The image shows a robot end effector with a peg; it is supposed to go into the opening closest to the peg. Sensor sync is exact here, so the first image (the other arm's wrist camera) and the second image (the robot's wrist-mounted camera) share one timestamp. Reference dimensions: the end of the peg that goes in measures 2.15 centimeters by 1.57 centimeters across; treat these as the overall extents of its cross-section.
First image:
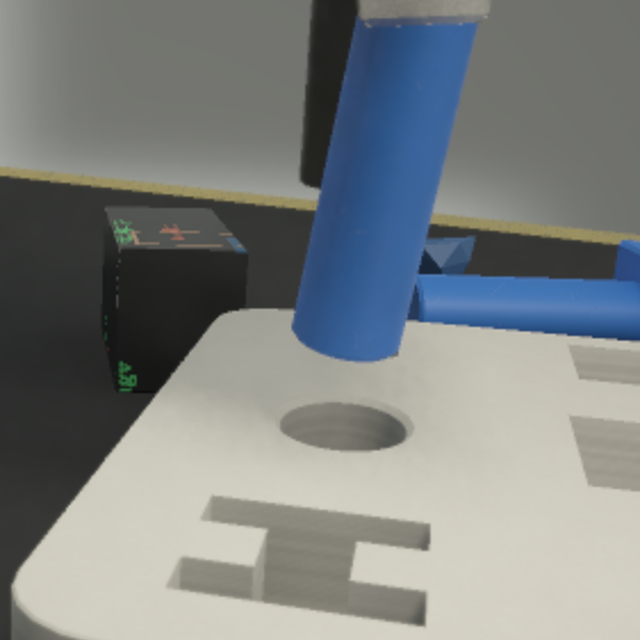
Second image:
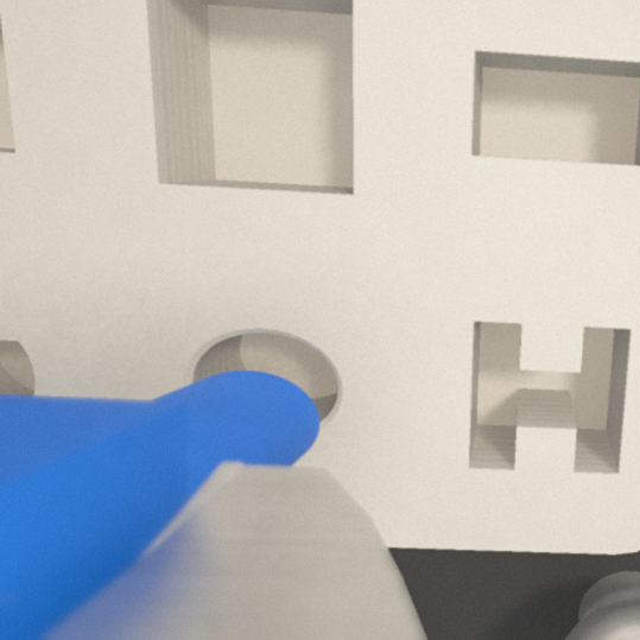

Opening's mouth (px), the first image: (343, 421)
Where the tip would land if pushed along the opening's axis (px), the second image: (279, 392)
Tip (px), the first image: (344, 341)
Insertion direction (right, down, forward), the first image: [-0.03, 0.96, 0.28]
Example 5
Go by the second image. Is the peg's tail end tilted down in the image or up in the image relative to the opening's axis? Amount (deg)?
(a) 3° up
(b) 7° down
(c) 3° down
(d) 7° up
d
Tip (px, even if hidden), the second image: (250, 420)
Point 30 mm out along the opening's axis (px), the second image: (179, 462)
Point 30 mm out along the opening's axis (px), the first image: (360, 222)
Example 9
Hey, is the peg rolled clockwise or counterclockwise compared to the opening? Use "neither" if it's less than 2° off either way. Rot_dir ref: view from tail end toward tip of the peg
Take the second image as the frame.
neither
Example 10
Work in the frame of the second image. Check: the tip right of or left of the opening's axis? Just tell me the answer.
Right
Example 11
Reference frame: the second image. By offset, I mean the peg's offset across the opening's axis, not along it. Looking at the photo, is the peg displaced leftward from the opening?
No
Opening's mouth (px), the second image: (263, 387)
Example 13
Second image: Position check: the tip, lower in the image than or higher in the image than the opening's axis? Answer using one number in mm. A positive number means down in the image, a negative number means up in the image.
0.9
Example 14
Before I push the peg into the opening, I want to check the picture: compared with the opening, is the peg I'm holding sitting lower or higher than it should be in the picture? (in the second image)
lower
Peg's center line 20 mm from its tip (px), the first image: (374, 206)
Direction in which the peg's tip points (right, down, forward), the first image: [-0.15, 0.94, 0.31]
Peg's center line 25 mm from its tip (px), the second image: (168, 470)
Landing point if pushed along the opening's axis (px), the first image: (336, 426)
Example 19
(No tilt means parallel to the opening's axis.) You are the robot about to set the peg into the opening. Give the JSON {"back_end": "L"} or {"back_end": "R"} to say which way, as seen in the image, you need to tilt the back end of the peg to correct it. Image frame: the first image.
{"back_end": "L"}
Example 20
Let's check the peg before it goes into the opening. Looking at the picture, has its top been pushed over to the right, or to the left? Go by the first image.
Right
